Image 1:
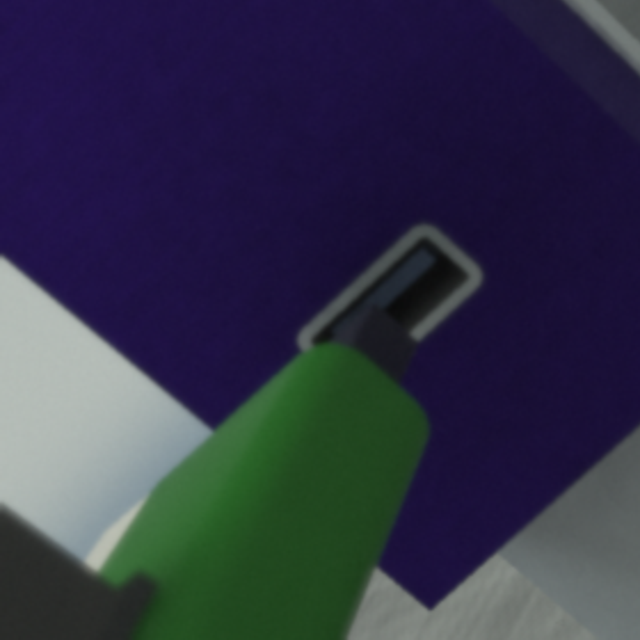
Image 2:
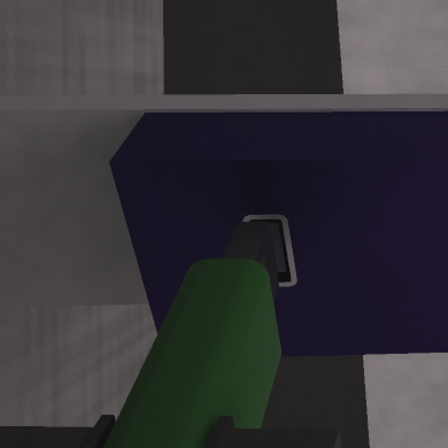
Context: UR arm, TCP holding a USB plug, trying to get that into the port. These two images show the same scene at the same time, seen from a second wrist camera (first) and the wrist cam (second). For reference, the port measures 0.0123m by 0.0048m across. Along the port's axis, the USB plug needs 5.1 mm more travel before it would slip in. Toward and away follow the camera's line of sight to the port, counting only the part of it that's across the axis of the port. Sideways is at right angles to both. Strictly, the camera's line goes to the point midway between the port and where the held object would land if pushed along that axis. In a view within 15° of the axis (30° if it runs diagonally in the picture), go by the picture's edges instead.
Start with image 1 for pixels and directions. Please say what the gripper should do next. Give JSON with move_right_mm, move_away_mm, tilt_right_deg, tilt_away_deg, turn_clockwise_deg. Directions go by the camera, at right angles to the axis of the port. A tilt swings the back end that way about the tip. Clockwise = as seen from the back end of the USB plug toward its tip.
{"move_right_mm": 1.2, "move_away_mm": -3.5, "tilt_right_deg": 1, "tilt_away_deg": -1, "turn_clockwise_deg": 0}
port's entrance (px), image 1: [390, 308]
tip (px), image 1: [339, 373]
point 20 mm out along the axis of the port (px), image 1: [323, 449]
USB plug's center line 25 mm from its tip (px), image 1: [224, 587]
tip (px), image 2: [258, 254]
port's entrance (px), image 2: [270, 251]
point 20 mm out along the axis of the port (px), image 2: [235, 350]
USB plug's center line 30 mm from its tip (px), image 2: [195, 423]
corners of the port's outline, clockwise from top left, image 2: [248, 219], [281, 218], [291, 281], [260, 282]
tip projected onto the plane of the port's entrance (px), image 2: [267, 232]
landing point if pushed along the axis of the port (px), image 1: [355, 341]
